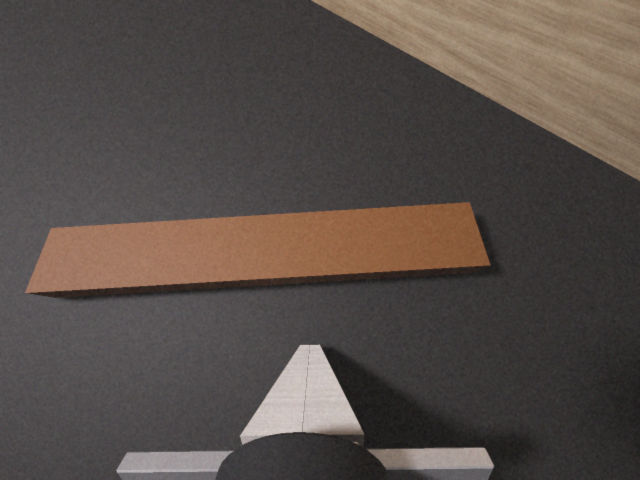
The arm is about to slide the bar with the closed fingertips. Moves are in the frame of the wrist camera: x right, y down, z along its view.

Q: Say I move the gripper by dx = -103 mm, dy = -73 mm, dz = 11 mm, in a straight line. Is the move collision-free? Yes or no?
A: No

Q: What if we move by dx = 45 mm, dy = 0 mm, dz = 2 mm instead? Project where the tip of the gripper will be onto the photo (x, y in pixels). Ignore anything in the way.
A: [389, 347]
